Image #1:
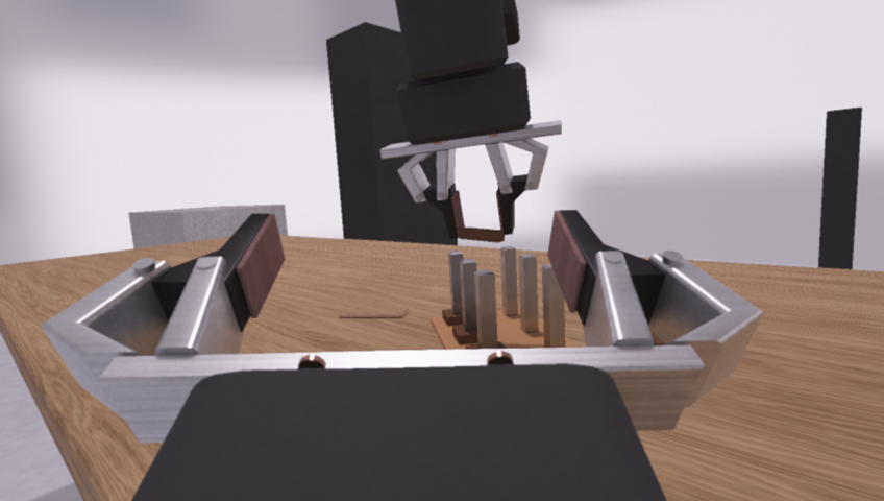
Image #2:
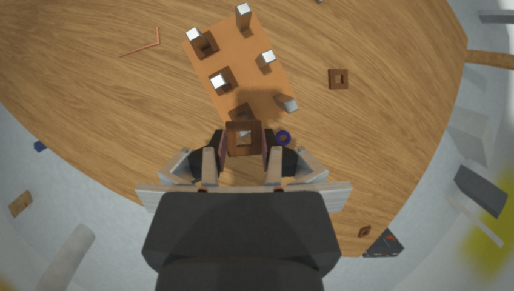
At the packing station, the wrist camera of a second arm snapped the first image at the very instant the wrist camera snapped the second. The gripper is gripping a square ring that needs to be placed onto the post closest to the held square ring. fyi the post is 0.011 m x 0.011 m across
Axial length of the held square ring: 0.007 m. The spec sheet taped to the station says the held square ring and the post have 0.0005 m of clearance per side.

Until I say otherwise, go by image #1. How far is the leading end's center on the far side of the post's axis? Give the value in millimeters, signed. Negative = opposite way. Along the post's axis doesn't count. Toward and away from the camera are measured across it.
0.8

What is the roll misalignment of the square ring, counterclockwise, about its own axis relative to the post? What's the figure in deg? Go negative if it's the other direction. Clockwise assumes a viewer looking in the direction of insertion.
-26

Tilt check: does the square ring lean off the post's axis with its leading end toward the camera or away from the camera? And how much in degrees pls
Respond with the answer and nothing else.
4° toward
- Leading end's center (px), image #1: (482, 240)
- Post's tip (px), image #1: (484, 271)
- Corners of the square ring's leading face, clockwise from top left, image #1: (458, 238), (467, 237), (504, 241), (499, 243)
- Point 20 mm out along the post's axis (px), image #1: (483, 241)
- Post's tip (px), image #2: (243, 130)
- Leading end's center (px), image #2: (243, 136)
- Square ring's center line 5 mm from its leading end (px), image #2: (244, 138)
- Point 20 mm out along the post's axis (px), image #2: (244, 137)
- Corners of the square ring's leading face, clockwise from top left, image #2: (225, 121), (259, 119), (259, 151), (227, 154)
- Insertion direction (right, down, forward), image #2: [-0.08, -0.33, 0.94]
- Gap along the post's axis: 21.0 mm
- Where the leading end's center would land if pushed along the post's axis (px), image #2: (242, 129)
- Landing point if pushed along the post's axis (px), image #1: (483, 271)
